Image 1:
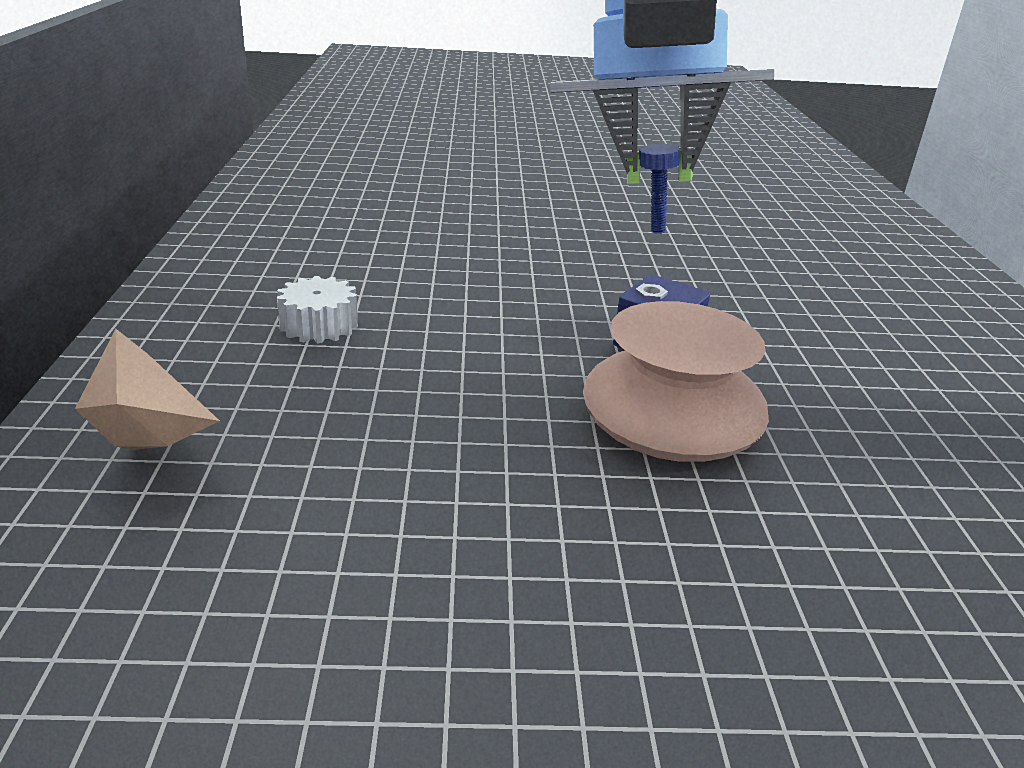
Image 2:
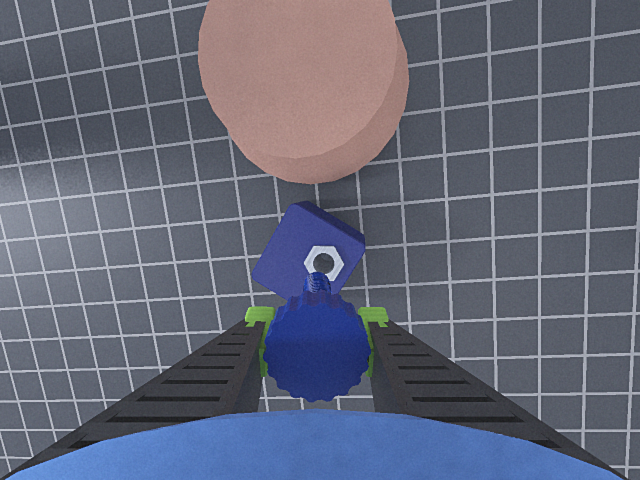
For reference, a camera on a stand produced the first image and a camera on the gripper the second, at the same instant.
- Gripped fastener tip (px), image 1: [658, 231]
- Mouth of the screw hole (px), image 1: [651, 290]
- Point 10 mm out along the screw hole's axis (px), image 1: [654, 275]
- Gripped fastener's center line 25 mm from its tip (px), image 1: [658, 191]
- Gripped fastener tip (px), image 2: [317, 283]
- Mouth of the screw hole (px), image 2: [323, 263]
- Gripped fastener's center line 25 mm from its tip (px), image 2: [317, 309]
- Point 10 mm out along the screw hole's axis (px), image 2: [321, 268]
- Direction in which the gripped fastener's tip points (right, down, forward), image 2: [-0.01, -0.17, 0.98]
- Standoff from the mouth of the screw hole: 41 mm
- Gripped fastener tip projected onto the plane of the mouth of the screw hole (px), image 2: [327, 259]
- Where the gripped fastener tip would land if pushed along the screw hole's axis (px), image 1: [648, 291]
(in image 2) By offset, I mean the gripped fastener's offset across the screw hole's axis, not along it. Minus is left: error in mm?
2 mm
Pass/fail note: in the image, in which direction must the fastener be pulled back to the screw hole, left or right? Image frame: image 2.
Left
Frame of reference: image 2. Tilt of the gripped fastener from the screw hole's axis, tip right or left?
Left
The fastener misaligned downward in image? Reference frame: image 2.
No
